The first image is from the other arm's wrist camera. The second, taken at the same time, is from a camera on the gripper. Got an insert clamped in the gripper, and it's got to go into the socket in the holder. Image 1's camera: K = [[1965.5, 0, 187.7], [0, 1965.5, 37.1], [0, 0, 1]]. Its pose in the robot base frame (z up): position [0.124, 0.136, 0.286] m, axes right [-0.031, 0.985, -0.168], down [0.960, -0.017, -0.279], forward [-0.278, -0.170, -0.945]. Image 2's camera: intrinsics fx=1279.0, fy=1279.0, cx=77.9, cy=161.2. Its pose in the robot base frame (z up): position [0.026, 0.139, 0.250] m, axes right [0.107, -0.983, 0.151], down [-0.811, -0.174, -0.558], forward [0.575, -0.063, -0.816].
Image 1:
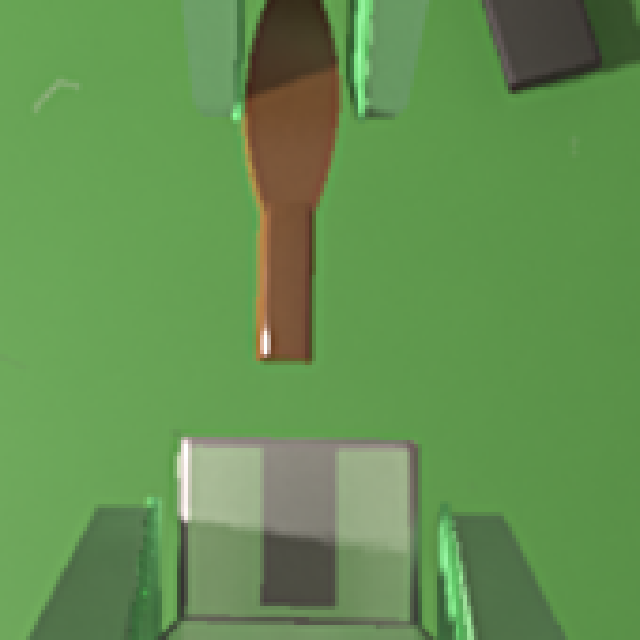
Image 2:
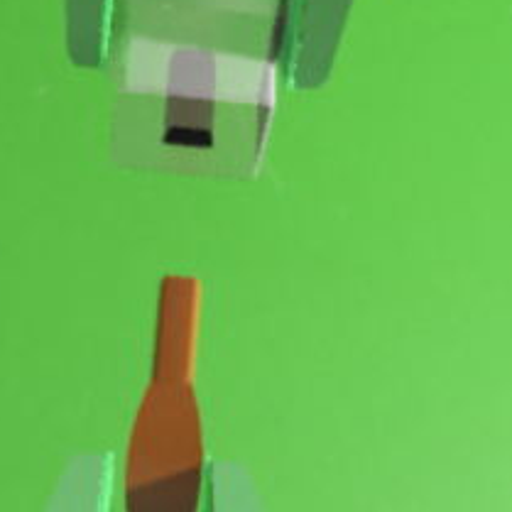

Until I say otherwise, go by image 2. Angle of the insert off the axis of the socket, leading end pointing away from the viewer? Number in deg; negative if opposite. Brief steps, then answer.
If it were straight, the insert would be seen about 58° from end-on
It's seen about 66° from end-on
Its back end leans 66 - 58 = 8° away from the viewer, so its leading end points toward the viewer
Answer: -8
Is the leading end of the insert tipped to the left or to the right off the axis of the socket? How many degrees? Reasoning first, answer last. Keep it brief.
Leading end at (180, 280)
20 mm back along its center line: (166, 443)
If it were straight, that would be at (171, 435)
The difference has a component of 4.5 px to the left
At about 9.04 px/mm, that's 4.5 / 9.04 = 0.5 mm
Its back end leans asin(0.5 / 20) = 1° that way, so its leading end points to the right
Answer: Right, 1°
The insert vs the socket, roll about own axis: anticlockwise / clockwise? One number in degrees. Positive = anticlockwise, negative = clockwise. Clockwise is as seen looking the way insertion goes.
4
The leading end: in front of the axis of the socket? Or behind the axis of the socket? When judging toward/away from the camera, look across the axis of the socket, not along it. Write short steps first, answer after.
Image 2: leading end at (180, 280), socket at (188, 137)
Image 1: leading end at (285, 359), socket at (299, 443)
Let g be the gap along the axis, d the offset away from image 2's camera, and s the offset to the right in image 2
s ≈ -0.1 mm
In image 2 it looks 17.1 mm out along the axis: 0.79 g + 0.62 d = 17.1
In image 1 it looks 6.9 mm out along the axis: 1.0 g - 0.06 d = 6.9
Solving: g = 7.9 mm, d = 17.5 mm
Answer: Behind
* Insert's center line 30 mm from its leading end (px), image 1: (292, 33)
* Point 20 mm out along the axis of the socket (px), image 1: (300, 180)
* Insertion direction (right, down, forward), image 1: [-0.02, 0.97, -0.26]
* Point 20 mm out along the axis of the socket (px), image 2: (180, 290)
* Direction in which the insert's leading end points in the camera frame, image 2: [0.12, -0.87, 0.48]
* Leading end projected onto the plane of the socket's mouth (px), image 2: (183, 225)
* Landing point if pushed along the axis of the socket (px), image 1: (284, 455)
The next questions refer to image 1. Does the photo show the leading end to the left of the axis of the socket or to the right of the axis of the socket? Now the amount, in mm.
Left, 1.2 mm
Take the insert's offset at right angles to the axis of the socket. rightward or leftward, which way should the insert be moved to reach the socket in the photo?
rightward
